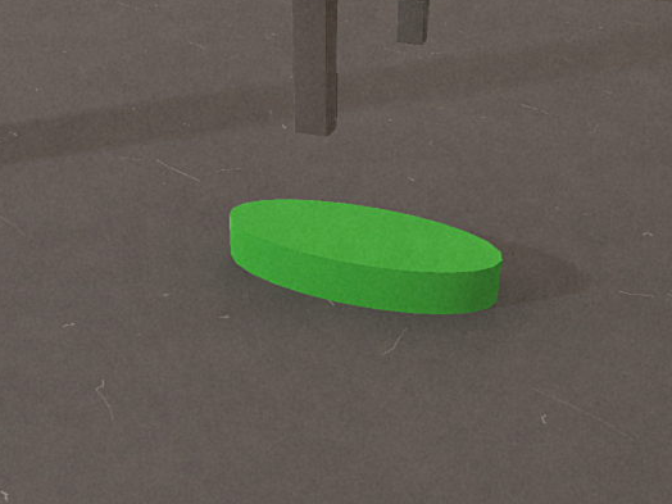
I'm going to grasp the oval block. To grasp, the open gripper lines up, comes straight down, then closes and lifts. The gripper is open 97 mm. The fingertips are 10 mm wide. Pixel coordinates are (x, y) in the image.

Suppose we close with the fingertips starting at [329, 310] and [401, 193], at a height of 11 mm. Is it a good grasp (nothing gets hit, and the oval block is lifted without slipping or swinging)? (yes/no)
yes
